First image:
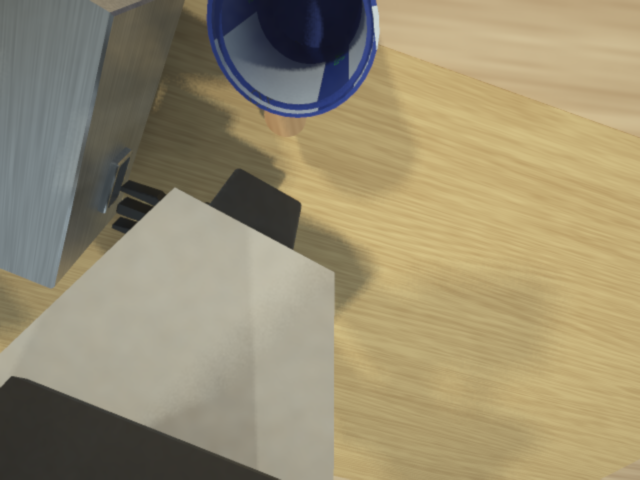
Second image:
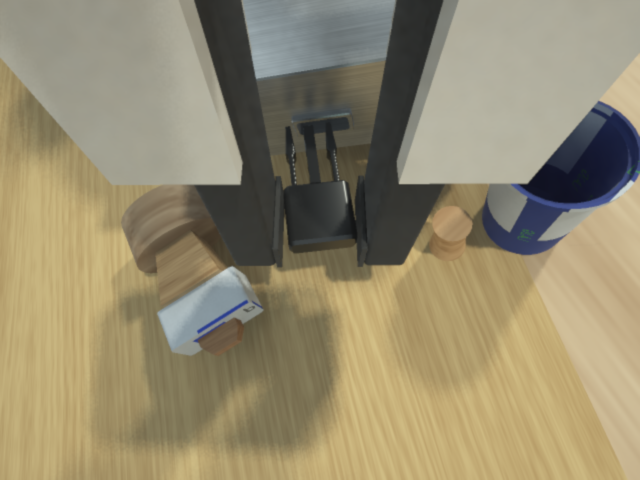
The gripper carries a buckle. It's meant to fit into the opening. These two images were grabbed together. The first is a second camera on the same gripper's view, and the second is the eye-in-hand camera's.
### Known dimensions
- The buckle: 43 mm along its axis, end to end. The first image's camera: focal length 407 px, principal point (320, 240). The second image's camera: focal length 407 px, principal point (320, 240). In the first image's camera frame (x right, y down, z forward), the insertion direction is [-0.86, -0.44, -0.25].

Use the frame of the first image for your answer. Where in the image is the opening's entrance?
(118, 183)
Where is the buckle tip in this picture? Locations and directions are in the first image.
(120, 204)
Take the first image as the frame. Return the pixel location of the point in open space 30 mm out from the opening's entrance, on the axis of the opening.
(208, 226)
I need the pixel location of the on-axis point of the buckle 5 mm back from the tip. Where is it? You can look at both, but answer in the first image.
(136, 210)
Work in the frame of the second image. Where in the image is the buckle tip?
(308, 129)
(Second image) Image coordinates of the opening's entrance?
(323, 126)
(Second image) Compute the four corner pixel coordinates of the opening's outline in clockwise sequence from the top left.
(295, 123), (347, 116), (350, 129), (300, 135)
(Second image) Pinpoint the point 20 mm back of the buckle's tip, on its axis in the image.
(314, 180)
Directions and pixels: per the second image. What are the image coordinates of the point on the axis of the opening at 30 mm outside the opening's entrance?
(323, 203)
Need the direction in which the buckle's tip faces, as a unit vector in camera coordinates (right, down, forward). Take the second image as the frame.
[-0.12, -0.92, 0.38]
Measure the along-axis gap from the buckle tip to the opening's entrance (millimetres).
3.2
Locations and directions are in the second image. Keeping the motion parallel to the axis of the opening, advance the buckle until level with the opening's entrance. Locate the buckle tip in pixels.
(308, 122)
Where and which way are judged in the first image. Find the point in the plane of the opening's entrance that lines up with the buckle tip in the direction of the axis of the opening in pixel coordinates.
(110, 199)
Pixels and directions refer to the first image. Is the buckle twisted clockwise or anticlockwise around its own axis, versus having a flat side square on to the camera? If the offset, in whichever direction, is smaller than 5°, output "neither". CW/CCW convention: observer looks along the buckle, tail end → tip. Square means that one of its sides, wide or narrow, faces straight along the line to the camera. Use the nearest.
Anticlockwise
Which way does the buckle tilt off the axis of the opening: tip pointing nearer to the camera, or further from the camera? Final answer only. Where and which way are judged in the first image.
Further
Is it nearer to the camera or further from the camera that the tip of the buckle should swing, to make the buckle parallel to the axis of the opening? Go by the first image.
Nearer
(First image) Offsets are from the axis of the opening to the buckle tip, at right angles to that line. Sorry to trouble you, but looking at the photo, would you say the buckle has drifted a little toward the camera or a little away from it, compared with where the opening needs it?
away
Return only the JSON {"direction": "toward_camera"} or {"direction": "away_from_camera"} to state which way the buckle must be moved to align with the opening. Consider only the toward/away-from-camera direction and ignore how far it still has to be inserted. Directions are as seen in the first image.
{"direction": "toward_camera"}
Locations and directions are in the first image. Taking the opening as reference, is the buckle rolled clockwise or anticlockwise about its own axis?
Clockwise
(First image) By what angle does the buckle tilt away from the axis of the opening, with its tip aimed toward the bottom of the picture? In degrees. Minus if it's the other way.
5
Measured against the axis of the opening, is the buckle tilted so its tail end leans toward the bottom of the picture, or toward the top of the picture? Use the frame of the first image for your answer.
Up
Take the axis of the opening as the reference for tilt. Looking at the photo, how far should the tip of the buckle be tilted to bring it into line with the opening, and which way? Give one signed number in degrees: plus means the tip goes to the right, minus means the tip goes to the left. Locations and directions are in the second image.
7°
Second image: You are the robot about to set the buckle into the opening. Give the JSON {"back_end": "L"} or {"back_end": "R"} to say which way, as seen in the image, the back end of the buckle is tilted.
{"back_end": "R"}
